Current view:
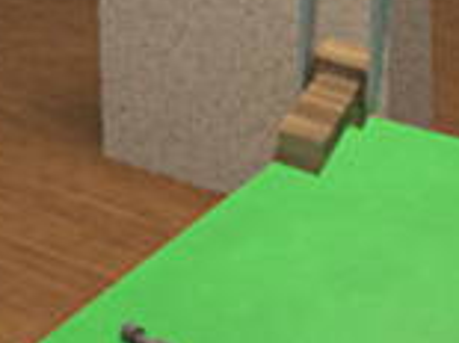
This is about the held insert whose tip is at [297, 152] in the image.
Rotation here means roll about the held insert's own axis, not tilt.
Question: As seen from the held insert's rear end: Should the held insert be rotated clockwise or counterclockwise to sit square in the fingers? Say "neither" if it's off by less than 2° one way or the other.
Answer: Clockwise
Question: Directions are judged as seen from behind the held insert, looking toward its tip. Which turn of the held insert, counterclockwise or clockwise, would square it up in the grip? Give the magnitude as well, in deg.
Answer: Clockwise, 11°
